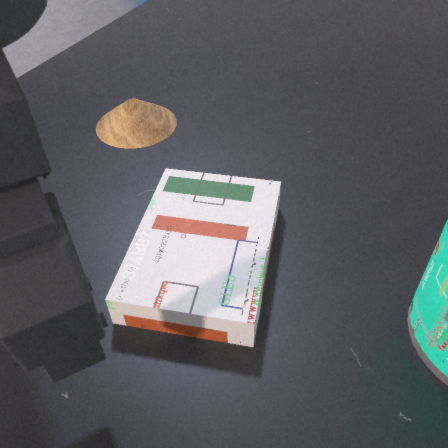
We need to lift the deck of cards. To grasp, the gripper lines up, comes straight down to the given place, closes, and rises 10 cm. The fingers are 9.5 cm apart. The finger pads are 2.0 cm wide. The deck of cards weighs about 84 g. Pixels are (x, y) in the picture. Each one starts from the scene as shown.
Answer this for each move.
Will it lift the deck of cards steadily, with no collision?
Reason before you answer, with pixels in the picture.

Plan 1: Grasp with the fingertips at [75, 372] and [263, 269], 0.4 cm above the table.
Way in: a finger hits the deck of cards at [252, 239].
Answer: No

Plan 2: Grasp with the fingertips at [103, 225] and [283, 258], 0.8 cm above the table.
Way in: clear.
The fingers overlap it by 1.0 cm from their tips.
Width at the pads: 6.3 cm
Once gripped, the pads press on it head-on.
Weight: about 84 g
Center of mass: [203, 246], 0.3 cm horizontally from the middle of where it's gripped
The pads can hold that.
Answer: Yes

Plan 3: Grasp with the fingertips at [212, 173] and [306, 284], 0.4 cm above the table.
Way in: clear.
The fingers overlap it by 1.4 cm from their tips.
They meet a corner or a slope.
That's too steep for friction to hold.
Answer: No
